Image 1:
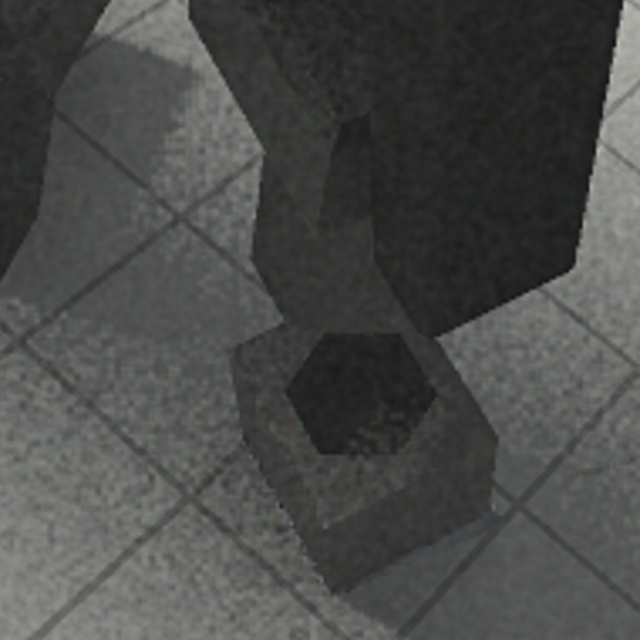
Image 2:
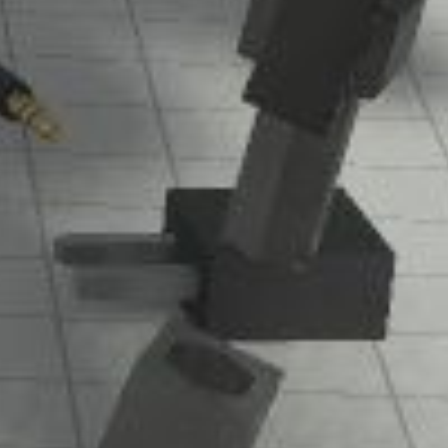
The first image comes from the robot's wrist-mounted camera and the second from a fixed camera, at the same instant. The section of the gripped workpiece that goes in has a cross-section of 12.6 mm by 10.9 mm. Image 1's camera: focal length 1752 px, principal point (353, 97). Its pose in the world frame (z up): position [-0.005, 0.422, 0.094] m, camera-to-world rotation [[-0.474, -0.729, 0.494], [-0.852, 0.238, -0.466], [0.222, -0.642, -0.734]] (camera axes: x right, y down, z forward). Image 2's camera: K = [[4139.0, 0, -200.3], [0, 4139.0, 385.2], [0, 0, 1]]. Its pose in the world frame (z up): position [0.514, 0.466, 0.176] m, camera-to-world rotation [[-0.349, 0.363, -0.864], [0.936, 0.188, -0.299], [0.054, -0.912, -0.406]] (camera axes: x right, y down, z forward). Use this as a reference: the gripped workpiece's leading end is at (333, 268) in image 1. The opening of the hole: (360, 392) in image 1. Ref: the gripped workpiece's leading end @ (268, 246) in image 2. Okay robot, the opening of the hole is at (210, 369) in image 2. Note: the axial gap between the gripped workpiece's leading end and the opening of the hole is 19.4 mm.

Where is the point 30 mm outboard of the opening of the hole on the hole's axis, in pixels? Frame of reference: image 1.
(354, 214)

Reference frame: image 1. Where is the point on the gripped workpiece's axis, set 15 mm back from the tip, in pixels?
(356, 162)

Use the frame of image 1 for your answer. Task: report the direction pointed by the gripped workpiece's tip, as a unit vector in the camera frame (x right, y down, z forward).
[-0.11, 0.56, 0.82]

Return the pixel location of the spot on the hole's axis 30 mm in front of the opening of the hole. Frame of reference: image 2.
(297, 163)

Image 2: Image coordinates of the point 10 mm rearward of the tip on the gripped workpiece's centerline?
(289, 171)

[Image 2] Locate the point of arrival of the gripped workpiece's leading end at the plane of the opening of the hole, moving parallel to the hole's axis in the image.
(212, 378)

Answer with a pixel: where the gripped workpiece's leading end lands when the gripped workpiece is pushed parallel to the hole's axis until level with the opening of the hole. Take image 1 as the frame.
(339, 377)

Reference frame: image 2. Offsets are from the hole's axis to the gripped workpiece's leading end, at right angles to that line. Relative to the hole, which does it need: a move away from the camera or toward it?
away

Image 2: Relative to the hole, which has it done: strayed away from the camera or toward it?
toward

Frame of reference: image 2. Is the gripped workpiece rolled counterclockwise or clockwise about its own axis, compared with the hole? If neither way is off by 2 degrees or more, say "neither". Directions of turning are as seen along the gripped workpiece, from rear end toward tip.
neither

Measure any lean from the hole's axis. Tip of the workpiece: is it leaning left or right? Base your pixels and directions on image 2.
Right.

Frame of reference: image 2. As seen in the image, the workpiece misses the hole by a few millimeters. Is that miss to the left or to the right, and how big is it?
To the right, 0.7 mm

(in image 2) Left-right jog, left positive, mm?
0.7 mm

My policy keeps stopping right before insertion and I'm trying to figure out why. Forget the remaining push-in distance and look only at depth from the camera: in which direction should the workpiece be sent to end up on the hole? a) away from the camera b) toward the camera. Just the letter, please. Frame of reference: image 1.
b

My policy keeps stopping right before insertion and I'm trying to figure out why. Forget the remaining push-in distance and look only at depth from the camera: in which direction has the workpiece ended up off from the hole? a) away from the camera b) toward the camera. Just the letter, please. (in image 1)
a
